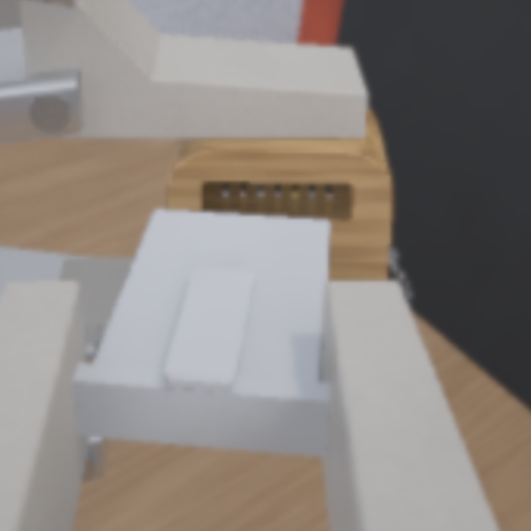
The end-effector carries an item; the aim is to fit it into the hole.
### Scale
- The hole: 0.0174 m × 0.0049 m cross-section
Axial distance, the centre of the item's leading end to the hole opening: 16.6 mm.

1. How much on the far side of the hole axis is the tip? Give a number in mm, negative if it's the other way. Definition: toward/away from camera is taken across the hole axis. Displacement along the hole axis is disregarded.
-5.8

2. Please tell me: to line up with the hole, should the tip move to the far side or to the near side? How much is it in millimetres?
5.8 mm to the far side

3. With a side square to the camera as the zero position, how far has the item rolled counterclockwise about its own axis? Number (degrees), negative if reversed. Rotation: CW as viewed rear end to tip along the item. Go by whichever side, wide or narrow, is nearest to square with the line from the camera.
+11

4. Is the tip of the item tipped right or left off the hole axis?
right

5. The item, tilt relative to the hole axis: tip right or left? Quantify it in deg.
5° right
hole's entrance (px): (277, 201)
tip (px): (241, 233)
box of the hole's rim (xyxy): [201, 181, 355, 221]
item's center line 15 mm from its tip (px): (219, 329)
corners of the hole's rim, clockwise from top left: (201, 181), (355, 183), (352, 221), (201, 218)
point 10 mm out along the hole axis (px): (278, 249)
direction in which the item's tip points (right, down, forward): [0.11, -0.37, 0.92]
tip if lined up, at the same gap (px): (278, 285)
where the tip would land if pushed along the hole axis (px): (245, 155)
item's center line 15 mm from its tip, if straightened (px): (236, 331)
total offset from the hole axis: 6.9 mm
